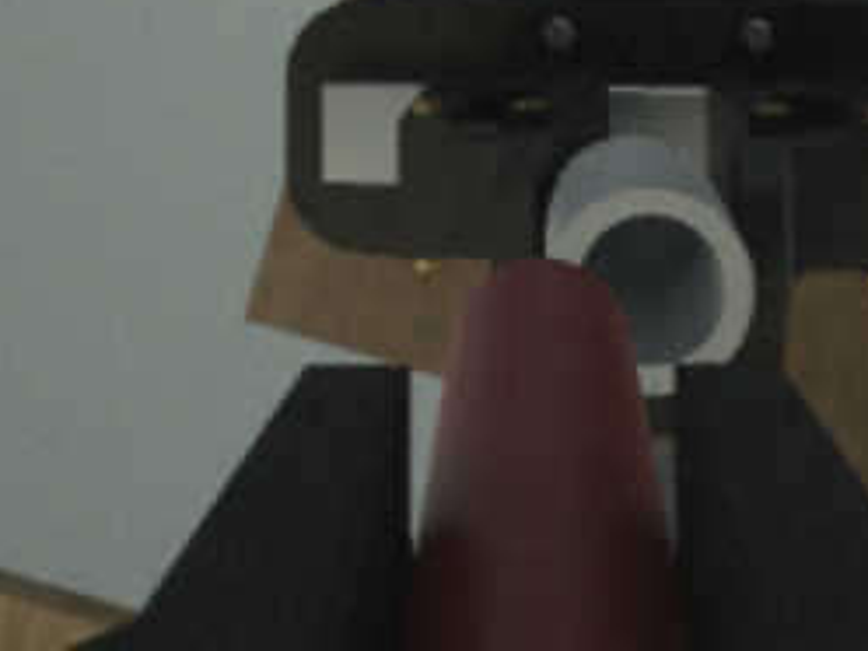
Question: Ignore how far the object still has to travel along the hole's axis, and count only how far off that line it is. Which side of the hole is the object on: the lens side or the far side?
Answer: the lens side
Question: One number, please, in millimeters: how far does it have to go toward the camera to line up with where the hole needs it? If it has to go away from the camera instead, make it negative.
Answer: -10 mm
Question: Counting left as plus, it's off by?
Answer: 10 mm
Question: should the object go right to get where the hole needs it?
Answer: yes
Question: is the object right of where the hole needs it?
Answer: no
